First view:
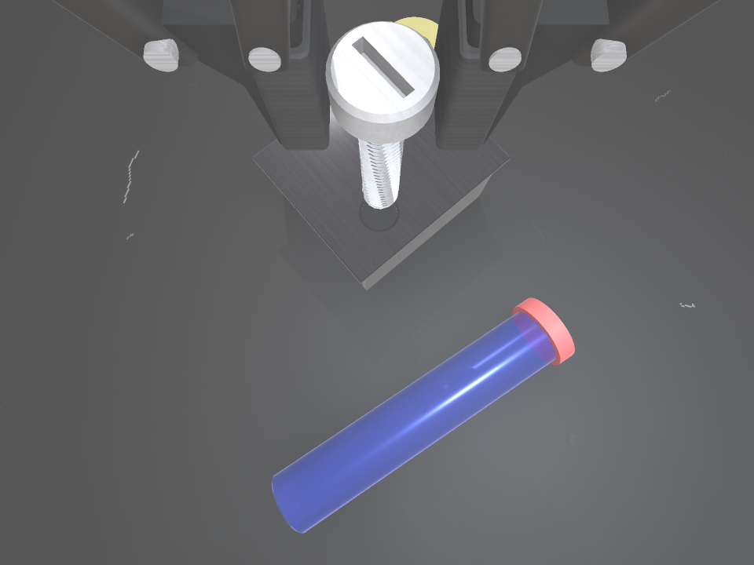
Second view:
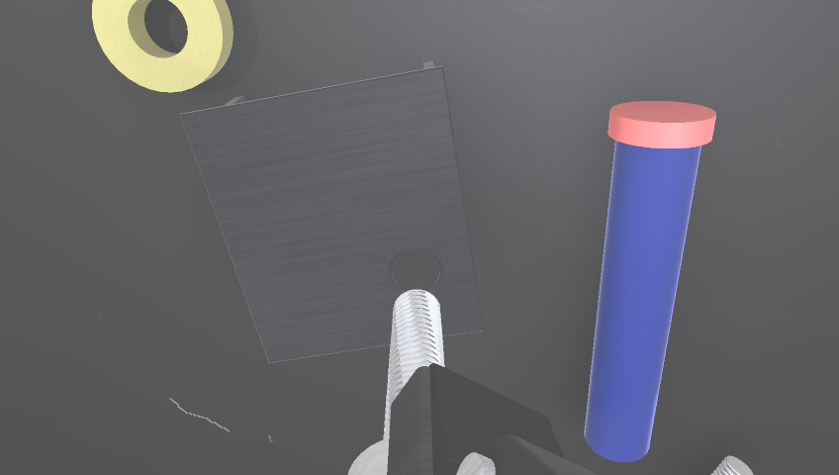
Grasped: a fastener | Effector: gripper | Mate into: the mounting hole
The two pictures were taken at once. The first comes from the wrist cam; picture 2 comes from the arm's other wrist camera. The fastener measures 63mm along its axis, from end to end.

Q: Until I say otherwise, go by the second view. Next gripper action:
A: It's lined up and straight, so push it straight in.
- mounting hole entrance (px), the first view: (379, 212)
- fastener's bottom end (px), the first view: (380, 192)
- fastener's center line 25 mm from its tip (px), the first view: (381, 158)
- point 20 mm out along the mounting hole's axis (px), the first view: (379, 191)
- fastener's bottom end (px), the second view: (416, 308)
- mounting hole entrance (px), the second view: (415, 272)
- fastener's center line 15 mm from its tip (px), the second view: (416, 344)
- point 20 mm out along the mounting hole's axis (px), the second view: (415, 310)
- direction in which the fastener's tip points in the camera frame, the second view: [-0.01, -0.43, 0.90]
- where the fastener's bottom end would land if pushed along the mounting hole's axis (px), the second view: (416, 271)
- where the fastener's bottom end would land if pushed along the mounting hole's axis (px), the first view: (380, 212)
